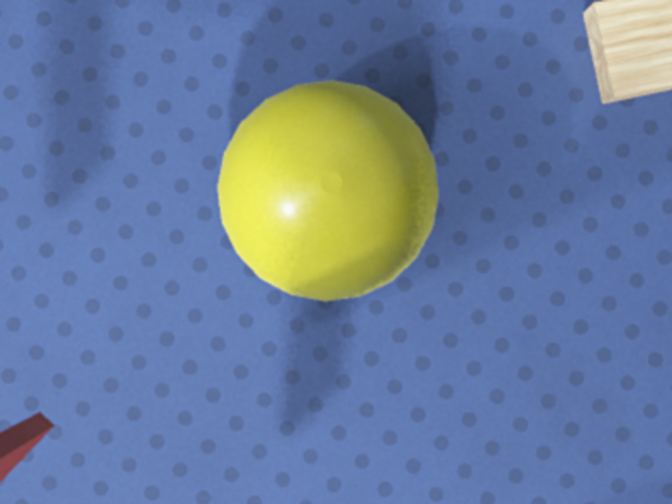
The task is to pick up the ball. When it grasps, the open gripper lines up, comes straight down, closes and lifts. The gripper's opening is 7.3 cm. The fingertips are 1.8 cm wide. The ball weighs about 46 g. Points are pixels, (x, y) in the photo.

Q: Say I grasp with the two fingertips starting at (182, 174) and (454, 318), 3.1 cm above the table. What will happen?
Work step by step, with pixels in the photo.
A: Way in: clear.
The fingers overlap it by 2.1 cm from their tips.
Width at the pads: 4.9 cm
Once gripped, the pads press on it about 20° from head-on.
Weight: about 46 g
Center of mass: (328, 190), 1.3 cm horizontally from the middle of where it's gripped
The pads can hold that.
Answer: It's held firmly, and lifts cleanly.
